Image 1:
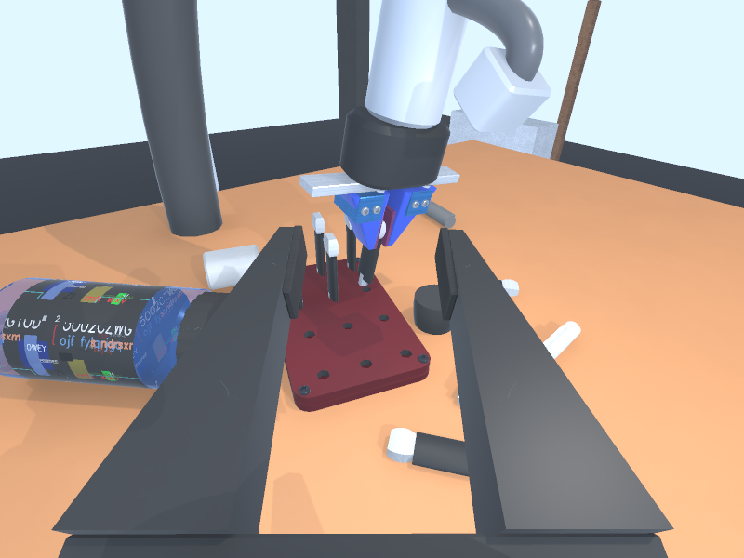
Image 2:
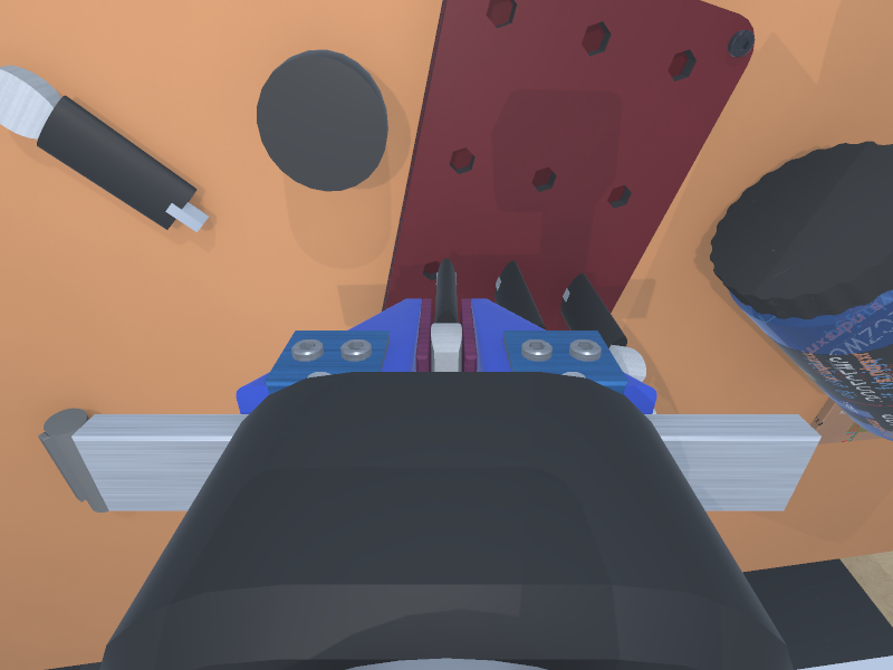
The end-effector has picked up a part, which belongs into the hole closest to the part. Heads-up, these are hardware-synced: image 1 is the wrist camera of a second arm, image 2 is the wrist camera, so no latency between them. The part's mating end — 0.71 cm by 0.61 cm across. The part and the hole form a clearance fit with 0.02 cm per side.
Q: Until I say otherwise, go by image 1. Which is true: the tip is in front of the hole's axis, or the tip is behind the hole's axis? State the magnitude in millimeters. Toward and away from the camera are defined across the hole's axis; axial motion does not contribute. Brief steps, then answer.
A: Image 1: tip at x=363, y=284, hole at x=366, y=289
Image 2: tip at x=446, y=277, hole at x=433, y=270
Let g be the gap along the axis, d the offset away from image 1's camera, and s the offset to the right in image 1
s ≈ -2.3 mm
In image 1 it looks 3.9 mm out along the axis: 0.83 g + 0.56 d = 3.9
In image 2 it looks 3.7 mm across the axis (right is positive): -0.64 d - 0.77 s = 3.7
Solving: g = 6.7 mm, d = -3.0 mm
So: In front, 3.0 mm

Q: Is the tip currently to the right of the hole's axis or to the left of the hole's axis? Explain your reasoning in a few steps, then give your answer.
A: Tip at x=363, y=284, hole at x=366, y=289
Gap along the axis ≈ 6.8 mm
Pushed straight in, it lands at x=362, y=291
Its miss has a component of 3.1 px to the left
Scale that way ≈ 1.34 px/mm
Offset = 3.1 / 1.34 = 2.3 mm
So: Left

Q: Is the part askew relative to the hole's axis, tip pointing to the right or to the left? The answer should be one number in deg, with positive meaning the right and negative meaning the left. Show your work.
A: Tip at x=363, y=284
20 mm back along its center line: x=367, y=261
If it were straight, that would be at x=363, y=260
The difference has a component of 4.7 px to the right
At about 1.42 px/mm, that's 4.7 / 1.42 = 3.3 mm
Its tail end leans asin(3.3 / 20) = 9° that way, so its tip points to the left
So: -9

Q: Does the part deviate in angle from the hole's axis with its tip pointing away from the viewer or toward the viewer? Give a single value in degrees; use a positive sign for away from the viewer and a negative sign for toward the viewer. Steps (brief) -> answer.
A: Tip at x=363, y=284
20 mm back along its center line: x=367, y=261
If it were straight, that would be at x=363, y=260
The difference has a component of 1.1 px toward the viewer
At about 0.71 px/mm, that's 1.1 / 0.71 = 1.5 mm
Its tail end leans asin(1.5 / 20) = 4° that way, so its tip points away from the viewer
So: 4

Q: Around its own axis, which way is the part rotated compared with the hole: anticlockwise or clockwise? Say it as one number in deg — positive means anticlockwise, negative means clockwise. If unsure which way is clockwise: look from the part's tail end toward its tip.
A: 14

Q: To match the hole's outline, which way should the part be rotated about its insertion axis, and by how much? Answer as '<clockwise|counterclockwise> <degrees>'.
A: clockwise 14
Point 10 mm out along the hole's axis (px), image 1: x=366, y=278
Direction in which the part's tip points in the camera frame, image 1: [-0.19, 0.79, 0.58]
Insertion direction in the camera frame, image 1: [-0.03, 0.85, 0.53]
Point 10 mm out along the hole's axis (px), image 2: x=436, y=286
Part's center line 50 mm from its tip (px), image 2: x=446, y=361
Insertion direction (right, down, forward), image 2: [-0.10, -0.61, 0.79]
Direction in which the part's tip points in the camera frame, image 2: [0.00, -0.48, 0.88]
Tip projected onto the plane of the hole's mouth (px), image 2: x=444, y=267
